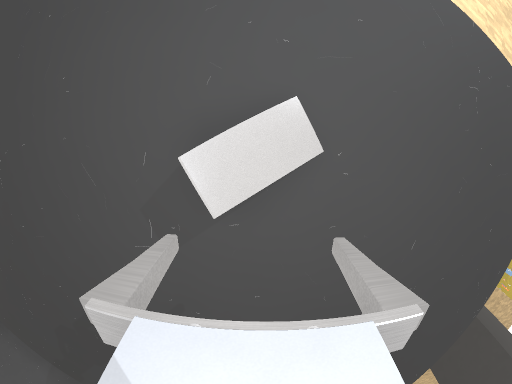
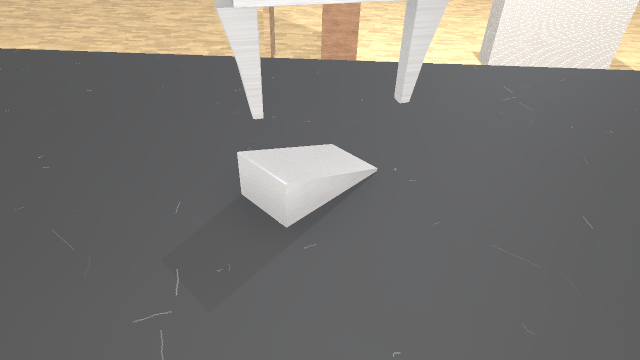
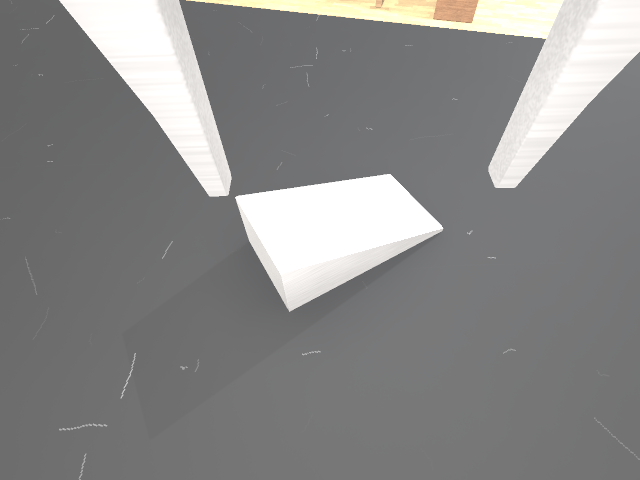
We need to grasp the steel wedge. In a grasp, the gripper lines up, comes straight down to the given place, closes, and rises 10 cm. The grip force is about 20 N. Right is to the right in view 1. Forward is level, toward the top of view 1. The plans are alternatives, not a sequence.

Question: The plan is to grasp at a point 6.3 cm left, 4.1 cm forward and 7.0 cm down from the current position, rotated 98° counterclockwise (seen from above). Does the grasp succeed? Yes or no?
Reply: No

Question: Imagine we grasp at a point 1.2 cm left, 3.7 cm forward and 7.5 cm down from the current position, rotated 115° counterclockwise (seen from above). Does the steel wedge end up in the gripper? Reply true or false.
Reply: true
